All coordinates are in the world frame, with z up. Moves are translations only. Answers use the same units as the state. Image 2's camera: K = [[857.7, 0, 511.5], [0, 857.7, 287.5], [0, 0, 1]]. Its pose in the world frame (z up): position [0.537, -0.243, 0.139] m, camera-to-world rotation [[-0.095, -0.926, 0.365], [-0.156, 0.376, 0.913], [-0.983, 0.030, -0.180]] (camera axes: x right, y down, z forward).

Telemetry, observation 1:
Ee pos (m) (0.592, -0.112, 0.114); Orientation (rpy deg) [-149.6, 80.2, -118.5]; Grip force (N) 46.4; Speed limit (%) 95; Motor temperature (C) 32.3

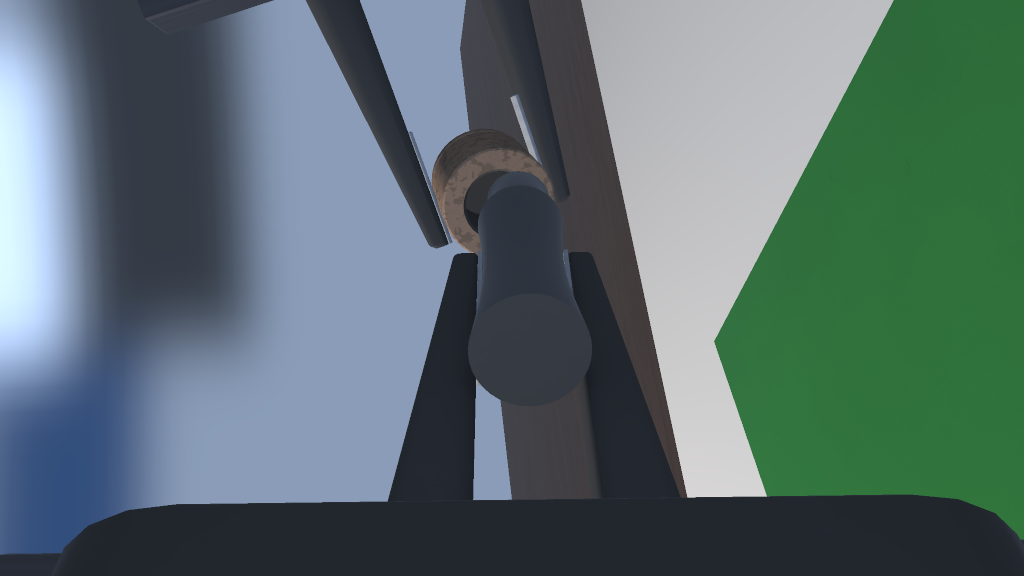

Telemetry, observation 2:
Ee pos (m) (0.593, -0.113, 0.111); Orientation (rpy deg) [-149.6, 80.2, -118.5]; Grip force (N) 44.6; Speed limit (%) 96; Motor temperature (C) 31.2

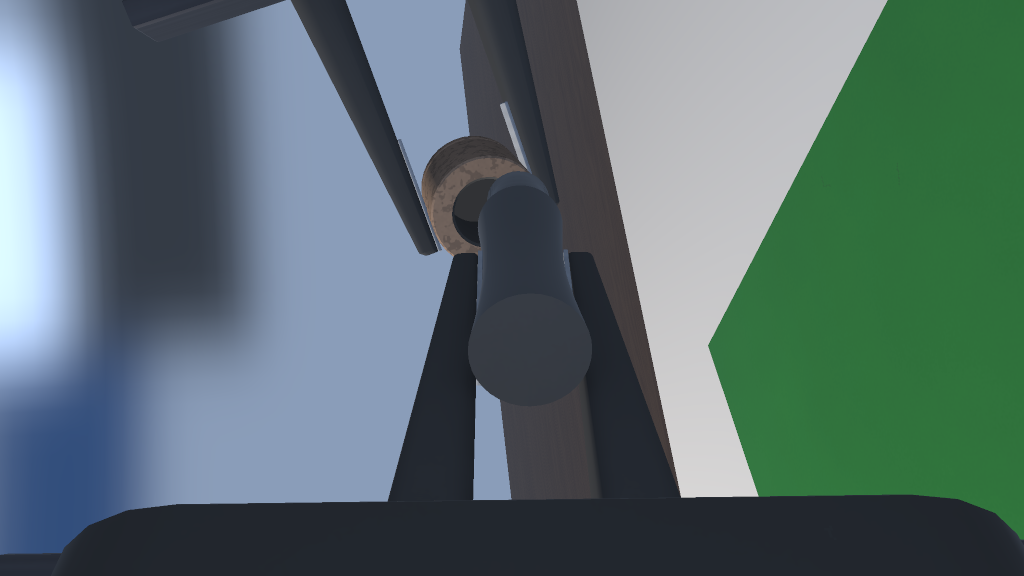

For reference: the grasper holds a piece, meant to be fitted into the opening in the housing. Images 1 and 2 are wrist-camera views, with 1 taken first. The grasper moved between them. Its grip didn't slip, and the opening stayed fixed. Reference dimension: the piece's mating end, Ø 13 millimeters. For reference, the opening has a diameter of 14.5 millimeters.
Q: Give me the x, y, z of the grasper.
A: (0.593, -0.113, 0.111)
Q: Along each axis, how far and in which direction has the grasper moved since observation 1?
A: (0.001, -0.001, -0.003)
